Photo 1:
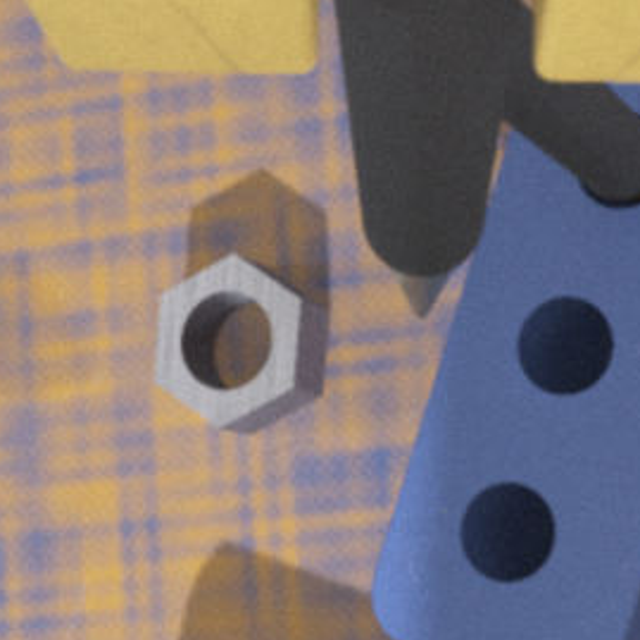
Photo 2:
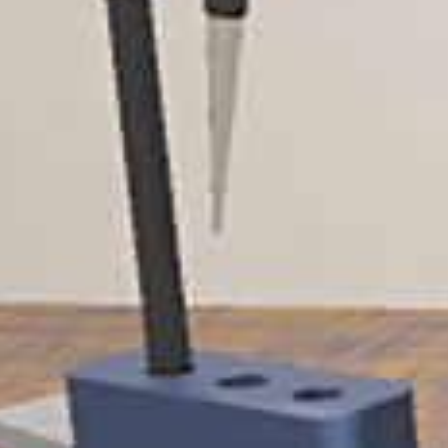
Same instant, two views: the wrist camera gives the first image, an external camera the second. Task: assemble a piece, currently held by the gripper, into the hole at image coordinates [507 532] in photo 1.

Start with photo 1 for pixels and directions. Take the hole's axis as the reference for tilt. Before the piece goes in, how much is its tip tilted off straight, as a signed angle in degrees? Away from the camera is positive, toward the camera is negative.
+18°

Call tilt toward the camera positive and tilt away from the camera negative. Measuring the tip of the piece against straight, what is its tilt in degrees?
-18°

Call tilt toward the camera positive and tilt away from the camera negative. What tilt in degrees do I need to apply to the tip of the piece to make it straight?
+18°

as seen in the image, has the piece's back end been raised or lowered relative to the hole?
it's been raised.

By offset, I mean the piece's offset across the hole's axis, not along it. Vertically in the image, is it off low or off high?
High

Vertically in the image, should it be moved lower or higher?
Lower
